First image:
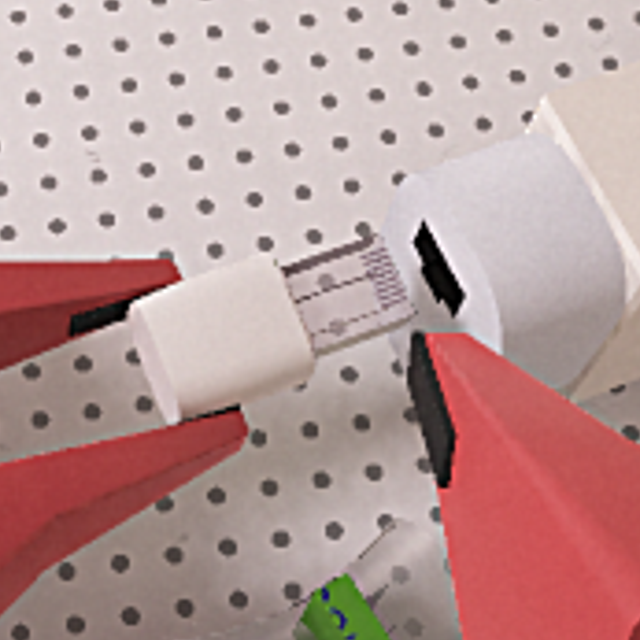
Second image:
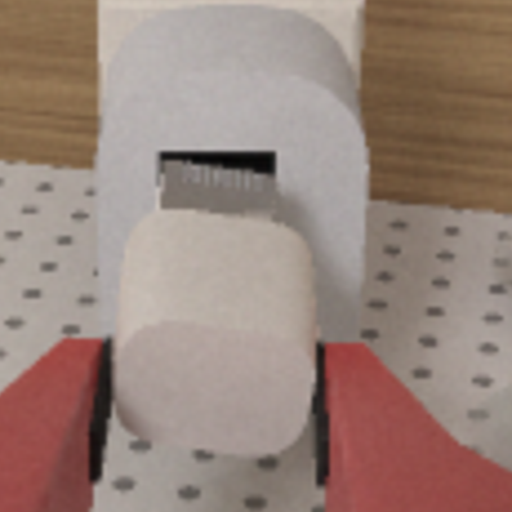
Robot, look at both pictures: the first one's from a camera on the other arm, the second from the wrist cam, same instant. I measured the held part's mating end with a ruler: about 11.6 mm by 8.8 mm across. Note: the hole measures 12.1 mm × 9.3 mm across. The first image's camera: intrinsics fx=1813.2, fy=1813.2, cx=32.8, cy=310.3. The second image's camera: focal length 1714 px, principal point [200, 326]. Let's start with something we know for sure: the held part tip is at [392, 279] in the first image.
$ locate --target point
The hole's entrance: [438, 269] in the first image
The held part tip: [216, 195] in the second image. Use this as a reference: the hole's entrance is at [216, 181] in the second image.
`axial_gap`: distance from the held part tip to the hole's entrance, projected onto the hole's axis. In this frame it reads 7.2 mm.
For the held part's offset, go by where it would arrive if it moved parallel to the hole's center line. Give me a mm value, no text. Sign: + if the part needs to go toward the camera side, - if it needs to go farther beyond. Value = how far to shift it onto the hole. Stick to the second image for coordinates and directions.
-2

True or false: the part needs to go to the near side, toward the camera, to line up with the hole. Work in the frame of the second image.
False

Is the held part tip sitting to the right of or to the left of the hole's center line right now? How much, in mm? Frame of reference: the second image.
0 mm

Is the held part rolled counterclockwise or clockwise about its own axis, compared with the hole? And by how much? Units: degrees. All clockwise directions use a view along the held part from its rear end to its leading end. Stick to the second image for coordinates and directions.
Clockwise, 9°

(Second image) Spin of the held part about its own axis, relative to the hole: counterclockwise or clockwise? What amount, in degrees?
Clockwise, 9°

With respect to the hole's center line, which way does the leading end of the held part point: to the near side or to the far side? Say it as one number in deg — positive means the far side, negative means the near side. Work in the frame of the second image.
-1
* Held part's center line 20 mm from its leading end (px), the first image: [252, 329]
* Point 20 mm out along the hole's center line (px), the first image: [301, 319]
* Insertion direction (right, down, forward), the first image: [0.93, -0.33, 0.17]
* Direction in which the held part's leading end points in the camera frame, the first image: [0.93, -0.33, 0.15]
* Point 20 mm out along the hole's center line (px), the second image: [218, 279]
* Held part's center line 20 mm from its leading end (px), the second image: [215, 302]
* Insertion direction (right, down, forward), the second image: [0.00, -0.53, 0.85]
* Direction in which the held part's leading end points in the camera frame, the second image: [0.02, -0.54, 0.84]
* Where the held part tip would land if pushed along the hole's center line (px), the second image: [216, 163]
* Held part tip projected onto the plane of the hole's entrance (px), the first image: [441, 261]

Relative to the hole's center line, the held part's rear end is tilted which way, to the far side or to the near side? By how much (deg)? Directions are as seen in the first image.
Far side, 1°

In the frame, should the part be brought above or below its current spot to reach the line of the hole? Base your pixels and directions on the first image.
Below
